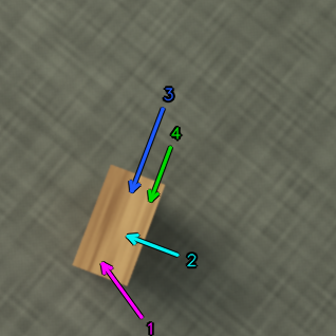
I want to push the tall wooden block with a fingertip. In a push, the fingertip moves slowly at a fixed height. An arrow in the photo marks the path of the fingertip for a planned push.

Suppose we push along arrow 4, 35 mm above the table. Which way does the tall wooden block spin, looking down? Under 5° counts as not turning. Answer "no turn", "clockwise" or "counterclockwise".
clockwise
